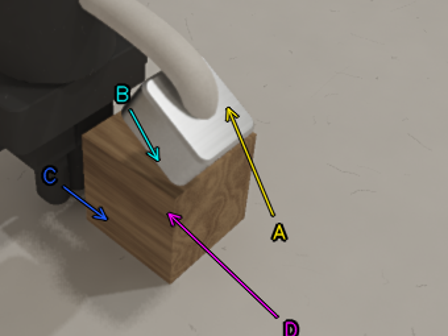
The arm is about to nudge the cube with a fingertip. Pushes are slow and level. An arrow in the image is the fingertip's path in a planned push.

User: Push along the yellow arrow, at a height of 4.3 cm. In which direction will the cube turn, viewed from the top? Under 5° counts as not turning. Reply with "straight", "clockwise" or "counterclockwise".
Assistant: counterclockwise
